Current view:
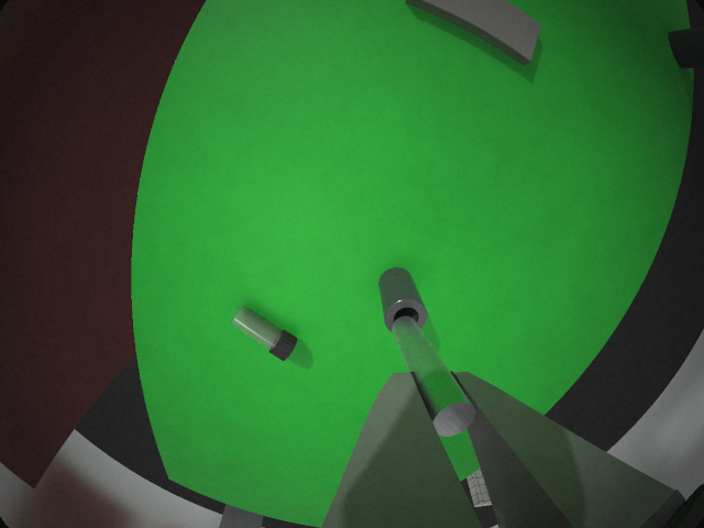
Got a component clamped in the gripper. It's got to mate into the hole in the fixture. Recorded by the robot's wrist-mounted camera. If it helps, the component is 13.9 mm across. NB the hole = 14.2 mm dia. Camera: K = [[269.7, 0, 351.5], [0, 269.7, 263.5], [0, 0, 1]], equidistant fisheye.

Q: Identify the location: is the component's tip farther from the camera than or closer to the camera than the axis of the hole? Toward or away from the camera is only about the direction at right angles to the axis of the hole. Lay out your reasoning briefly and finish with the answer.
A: Leading end at x=404, y=327, hole at x=406, y=318
Gap along the axis ≈ 3.2 mm
Pushed straight in, it lands at x=403, y=324
Its miss has a component of 5.1 px farther from the camera
Scale that way ≈ 1.47 px/mm
Offset = 5.1 / 1.47 = 3.5 mm
Answer: Farther
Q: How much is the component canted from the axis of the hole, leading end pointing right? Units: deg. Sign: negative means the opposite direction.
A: -6
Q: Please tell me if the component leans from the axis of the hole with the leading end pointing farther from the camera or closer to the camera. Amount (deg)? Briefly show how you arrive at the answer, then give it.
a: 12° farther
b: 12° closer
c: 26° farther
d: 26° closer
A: If it were straight, the component would be seen about 37° from end-on
It's seen about 25° from end-on
Its rear end leans 37 - 25 = 12° closer to the camera, so its leading end points farther from the camera
Answer: a
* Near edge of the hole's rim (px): x=403, y=308
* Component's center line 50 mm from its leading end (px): x=430, y=376
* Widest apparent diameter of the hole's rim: 26 px
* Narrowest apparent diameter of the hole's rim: 21 px
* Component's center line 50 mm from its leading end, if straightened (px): x=422, y=397
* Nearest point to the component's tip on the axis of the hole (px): x=407, y=321
